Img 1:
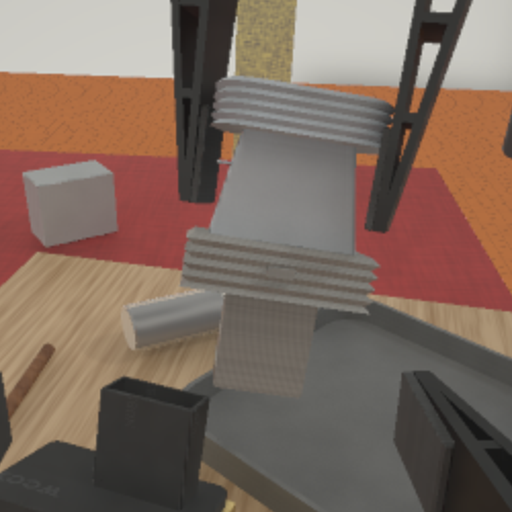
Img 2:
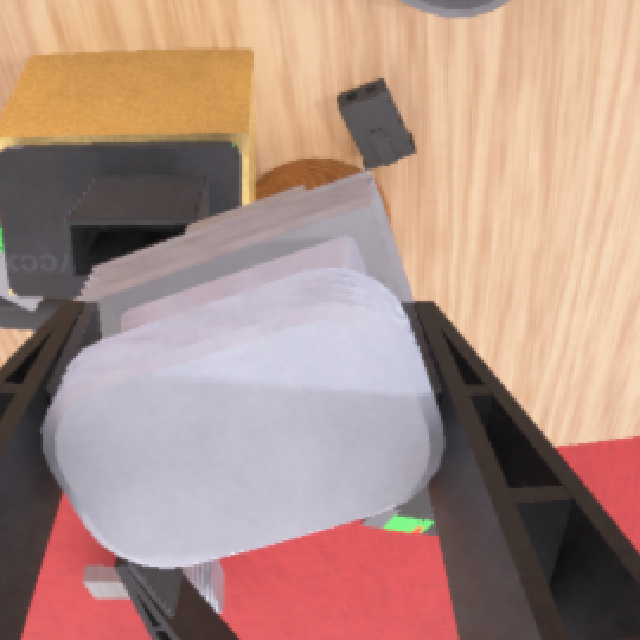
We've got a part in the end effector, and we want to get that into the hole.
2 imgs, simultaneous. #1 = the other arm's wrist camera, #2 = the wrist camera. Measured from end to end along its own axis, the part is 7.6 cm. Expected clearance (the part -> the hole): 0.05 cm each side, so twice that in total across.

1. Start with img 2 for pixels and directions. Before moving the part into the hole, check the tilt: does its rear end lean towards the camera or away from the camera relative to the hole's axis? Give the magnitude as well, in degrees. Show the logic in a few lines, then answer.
Tip at (254, 227)
50 mm back along its center line: (247, 346)
If it were straight, that would be at (245, 355)
The difference has a component of 9.4 px towards the camera
At about 6.27 px/mm, that's 9.4 / 6.27 = 1.5 mm
Its rear end leans asin(1.5 / 50) = 2° that way, so its tip points away from the camera
Answer: towards, 2 degrees
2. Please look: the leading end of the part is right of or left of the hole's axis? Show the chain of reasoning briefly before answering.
Tip at (254, 227), hole at (130, 250)
Gap along the axis ≈ 5.6 mm
Pushed straight in, it lands at (255, 217)
Its miss has a component of 111.8 px right
Scale that way ≈ 4.88 px/mm
Offset = 111.8 / 4.88 = 22.9 mm
Answer: right
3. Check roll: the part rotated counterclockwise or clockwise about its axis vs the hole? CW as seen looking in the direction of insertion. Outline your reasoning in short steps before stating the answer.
Across its tip, its midline runs from (200, 246) to (309, 208)
Matched to the hole, that would run from (196, 227) to (312, 227)
So it's rolled about 20° counterclockwise
Answer: counterclockwise
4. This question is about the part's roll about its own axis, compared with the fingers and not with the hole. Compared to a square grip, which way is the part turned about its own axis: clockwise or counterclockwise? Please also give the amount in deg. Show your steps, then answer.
Across its tip, its midline runs from (200, 246) to (309, 208)
Square in the fingers, that would run from (196, 227) to (312, 227)
So it's rolled about 20° counterclockwise
Answer: counterclockwise, 20 degrees
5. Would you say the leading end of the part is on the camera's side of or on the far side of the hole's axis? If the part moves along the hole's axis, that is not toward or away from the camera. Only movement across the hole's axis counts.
camera's side
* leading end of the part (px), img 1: (255, 386)
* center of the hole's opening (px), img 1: (156, 392)
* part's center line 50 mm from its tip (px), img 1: (286, 202)
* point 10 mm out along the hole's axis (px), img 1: (160, 357)
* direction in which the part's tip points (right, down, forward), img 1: [-0.15, 0.96, 0.24]
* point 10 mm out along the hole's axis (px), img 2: (122, 270)
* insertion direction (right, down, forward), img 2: [0.00, -0.41, 0.91]
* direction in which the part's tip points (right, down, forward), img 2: [-0.01, -0.38, 0.92]
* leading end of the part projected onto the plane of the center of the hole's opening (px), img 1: (252, 406)
